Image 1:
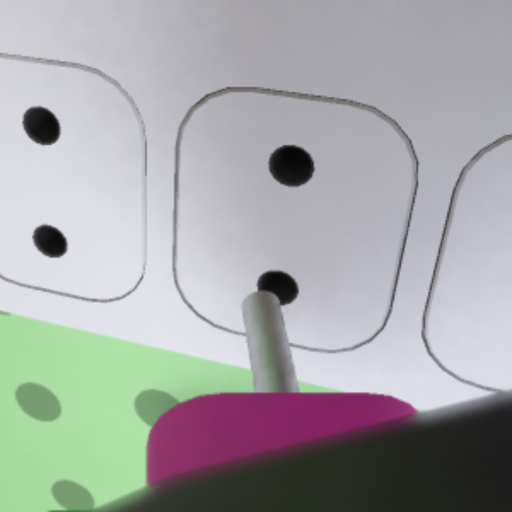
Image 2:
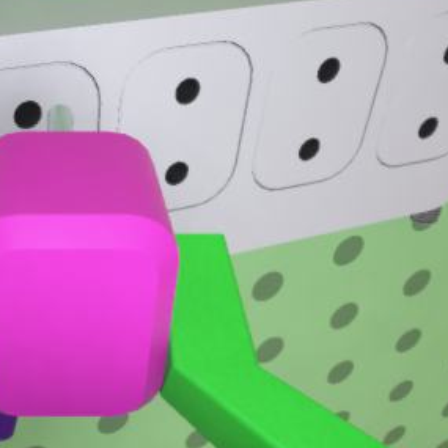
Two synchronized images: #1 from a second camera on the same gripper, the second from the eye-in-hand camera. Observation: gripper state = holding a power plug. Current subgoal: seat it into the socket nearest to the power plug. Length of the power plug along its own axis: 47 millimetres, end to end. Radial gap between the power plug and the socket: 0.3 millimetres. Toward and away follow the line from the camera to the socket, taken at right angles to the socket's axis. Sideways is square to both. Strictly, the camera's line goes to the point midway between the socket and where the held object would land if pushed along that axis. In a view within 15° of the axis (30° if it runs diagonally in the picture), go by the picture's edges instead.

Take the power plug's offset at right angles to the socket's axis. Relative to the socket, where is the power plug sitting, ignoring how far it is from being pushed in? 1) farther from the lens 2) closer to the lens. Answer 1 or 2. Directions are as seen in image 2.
2
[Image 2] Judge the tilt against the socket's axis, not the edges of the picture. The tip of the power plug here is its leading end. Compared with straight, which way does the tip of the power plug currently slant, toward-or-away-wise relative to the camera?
Away from the camera
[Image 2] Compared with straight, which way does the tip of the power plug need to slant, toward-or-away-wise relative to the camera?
Toward the camera
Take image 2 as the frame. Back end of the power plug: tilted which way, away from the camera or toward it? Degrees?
Toward the camera, 12°
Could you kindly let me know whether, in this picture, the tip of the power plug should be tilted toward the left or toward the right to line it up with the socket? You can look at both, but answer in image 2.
The tip should be tilted toward the left.
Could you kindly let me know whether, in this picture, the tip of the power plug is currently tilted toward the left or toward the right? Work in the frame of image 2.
The tip is tilted toward the right.
